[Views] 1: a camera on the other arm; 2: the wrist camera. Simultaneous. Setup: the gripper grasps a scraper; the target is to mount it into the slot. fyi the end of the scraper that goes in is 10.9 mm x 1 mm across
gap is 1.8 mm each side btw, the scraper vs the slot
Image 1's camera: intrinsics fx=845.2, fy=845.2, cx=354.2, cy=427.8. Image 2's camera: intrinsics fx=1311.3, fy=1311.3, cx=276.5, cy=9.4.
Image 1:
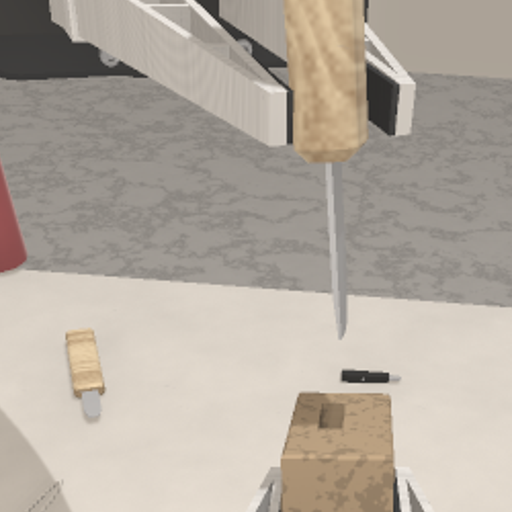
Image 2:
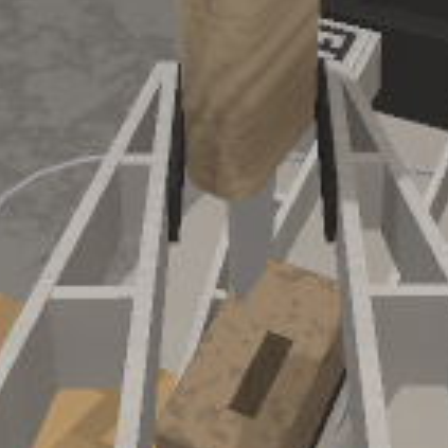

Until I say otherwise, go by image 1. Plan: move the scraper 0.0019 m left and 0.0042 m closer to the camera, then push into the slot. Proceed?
Not yet. That move goes the wrong way. Swing the scraper's tail end 3 degrees right and 3 degrees farther from the camera, pivoting on its leading end. Turn it 6 degrees counterclockwise, as seen from its tail end. Move the scraper 0.0019 m left and 0.0042 m farther from the camera. Then push it straight in.
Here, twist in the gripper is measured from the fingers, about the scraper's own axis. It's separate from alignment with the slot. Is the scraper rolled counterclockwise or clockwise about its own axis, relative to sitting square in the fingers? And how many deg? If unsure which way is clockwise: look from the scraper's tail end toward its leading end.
clockwise, 31 degrees
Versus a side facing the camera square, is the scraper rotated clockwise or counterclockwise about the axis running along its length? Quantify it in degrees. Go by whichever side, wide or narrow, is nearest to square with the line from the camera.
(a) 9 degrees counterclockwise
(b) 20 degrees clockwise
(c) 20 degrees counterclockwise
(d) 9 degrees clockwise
d
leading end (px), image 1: (342, 334)
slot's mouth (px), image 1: (331, 416)
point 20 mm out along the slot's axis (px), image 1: (332, 312)
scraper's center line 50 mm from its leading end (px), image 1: (326, 23)
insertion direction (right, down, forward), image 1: [-0.01, 0.94, 0.35]
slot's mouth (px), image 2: (261, 373)
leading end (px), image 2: (252, 286)
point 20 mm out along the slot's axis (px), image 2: (251, 302)
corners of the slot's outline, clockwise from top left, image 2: (267, 330), (294, 340), (254, 419), (227, 408)
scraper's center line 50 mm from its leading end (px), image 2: (251, 44)
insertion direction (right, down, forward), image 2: [0.06, 0.71, 0.71]
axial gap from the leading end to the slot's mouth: 0.0169 m
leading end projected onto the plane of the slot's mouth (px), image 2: (260, 346)
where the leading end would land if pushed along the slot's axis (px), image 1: (342, 423)
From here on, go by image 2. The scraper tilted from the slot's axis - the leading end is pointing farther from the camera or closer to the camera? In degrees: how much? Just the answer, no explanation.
closer, 1 degree
